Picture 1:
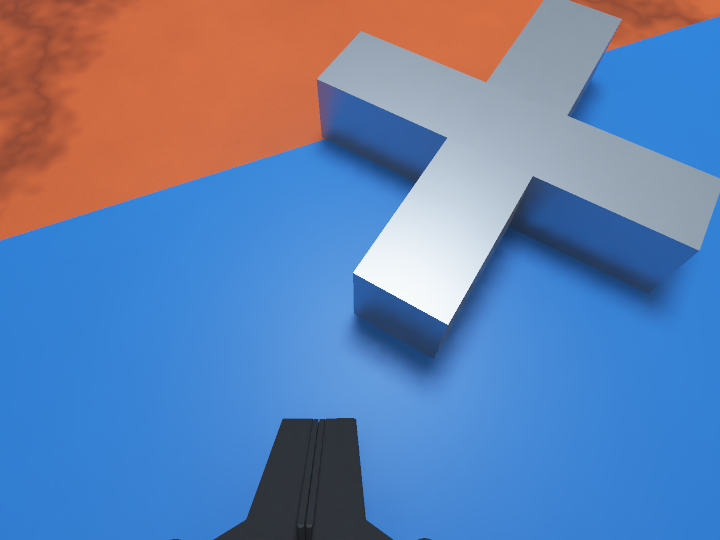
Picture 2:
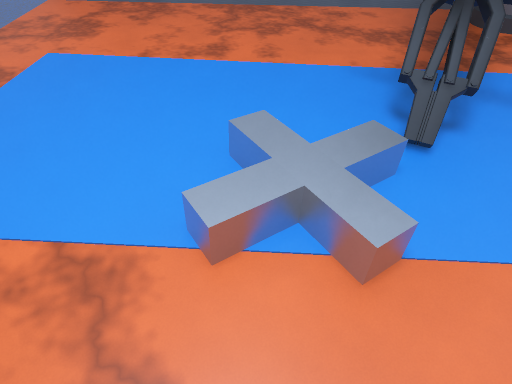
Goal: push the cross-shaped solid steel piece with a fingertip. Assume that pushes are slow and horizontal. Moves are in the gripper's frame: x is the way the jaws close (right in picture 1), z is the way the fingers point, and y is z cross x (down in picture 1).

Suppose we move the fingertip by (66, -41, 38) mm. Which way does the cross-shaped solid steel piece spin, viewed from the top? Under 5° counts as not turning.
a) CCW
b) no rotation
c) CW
a

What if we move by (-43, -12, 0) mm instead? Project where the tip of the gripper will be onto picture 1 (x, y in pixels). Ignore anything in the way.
(148, 397)
